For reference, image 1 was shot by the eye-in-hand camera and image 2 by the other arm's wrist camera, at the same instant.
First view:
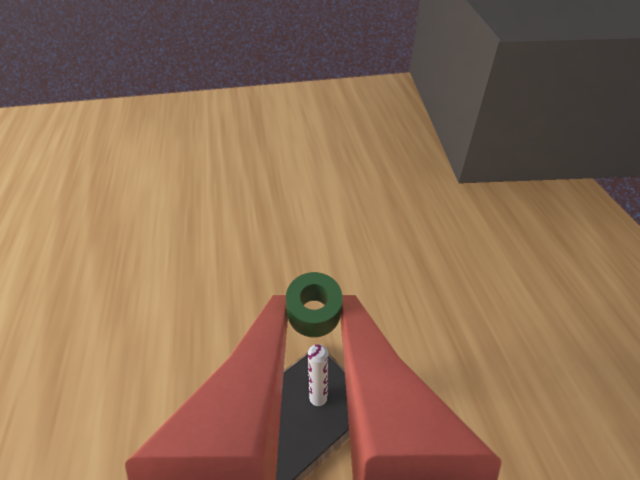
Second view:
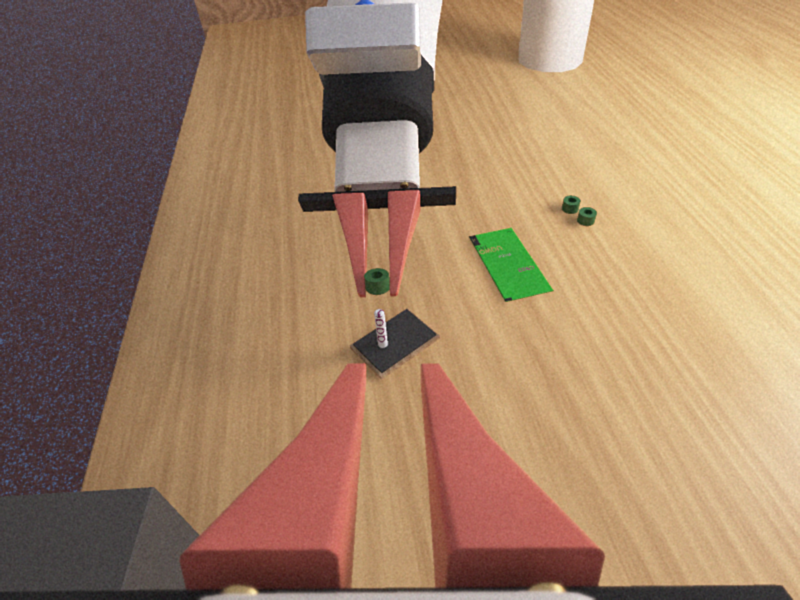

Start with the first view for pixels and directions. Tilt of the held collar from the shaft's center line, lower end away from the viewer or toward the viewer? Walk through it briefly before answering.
If it were straight, the held collar would be seen about 35° from end-on
It's seen about 25° from end-on
Its upper end leans 35 - 25 = 10° toward the viewer, so its lower end points away from the viewer
Answer: away
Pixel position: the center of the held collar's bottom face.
(314, 312)
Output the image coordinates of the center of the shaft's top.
(318, 351)
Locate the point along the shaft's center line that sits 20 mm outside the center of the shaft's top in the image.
(317, 312)
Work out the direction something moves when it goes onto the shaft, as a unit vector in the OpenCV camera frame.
[0.00, 0.70, 0.72]
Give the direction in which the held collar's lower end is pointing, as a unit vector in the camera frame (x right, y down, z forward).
[-0.01, 0.57, 0.82]
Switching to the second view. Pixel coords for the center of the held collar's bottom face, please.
(377, 288)
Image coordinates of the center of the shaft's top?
(379, 311)
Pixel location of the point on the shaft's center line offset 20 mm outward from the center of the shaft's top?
(376, 288)
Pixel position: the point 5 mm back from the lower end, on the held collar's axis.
(377, 281)
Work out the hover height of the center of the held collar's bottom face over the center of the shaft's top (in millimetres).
20.0
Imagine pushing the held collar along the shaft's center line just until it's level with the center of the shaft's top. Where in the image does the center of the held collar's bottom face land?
(380, 311)
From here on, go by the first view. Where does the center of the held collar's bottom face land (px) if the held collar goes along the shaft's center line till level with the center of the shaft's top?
(314, 351)
